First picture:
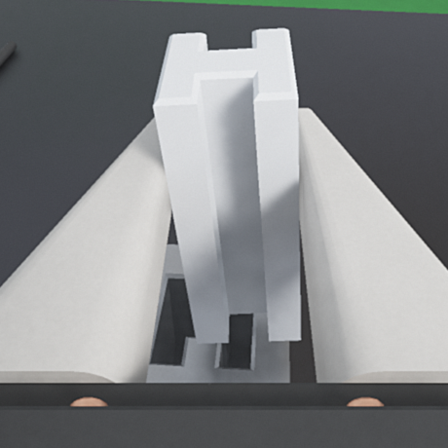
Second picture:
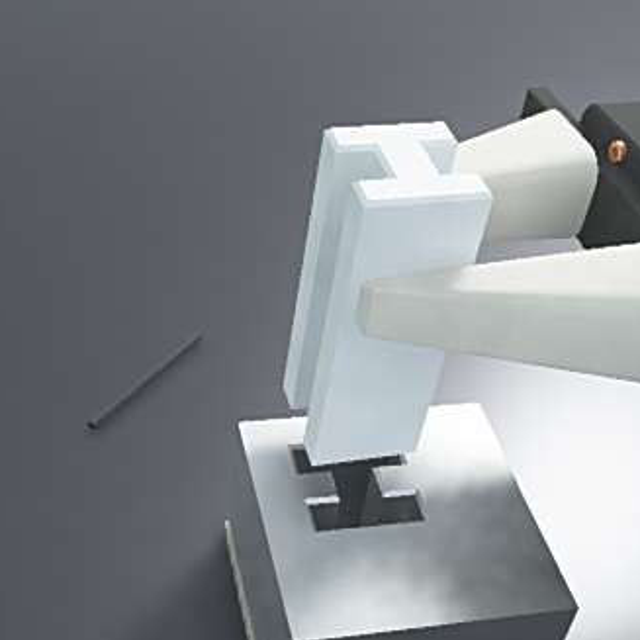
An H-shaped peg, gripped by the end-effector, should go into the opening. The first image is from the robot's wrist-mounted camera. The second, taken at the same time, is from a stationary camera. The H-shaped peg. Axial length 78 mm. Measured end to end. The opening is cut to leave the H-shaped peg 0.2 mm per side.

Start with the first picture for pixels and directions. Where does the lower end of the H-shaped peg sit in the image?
(248, 298)
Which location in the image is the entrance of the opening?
(206, 317)
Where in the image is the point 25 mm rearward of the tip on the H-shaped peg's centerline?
(243, 237)
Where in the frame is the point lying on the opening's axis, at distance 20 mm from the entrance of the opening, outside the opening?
(203, 272)
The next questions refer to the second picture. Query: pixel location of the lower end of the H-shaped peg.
(347, 421)
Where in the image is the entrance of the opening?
(357, 481)
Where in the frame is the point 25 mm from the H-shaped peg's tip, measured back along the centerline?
(363, 350)
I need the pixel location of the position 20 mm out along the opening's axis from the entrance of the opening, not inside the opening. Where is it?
(368, 424)
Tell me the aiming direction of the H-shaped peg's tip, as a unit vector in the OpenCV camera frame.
[-0.09, 0.71, 0.70]
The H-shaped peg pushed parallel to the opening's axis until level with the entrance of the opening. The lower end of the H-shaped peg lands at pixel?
(342, 446)
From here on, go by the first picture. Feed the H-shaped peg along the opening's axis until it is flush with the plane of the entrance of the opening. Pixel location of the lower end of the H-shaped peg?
(248, 318)
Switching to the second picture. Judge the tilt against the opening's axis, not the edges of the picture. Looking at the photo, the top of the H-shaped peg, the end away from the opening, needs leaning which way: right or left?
left
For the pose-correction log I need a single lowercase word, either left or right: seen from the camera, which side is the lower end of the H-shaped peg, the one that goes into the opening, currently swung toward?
left
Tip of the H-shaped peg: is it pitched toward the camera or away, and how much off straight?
Away, 3°
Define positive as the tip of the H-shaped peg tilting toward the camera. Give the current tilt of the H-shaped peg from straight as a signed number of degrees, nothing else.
-3
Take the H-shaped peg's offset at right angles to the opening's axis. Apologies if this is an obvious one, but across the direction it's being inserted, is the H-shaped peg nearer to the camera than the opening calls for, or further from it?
further
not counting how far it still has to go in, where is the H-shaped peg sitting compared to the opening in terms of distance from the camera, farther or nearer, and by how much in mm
farther, 11.2 mm
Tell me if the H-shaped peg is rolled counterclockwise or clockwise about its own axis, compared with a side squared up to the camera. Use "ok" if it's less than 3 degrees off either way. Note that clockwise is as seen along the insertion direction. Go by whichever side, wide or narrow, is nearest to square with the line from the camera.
counterclockwise
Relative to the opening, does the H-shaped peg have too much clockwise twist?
No.
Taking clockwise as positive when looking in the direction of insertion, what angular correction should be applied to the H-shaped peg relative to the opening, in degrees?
3°
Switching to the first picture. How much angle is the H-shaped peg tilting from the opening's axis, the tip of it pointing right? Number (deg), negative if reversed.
+3
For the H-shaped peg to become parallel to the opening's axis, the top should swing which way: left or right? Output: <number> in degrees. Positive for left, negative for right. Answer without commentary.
-3
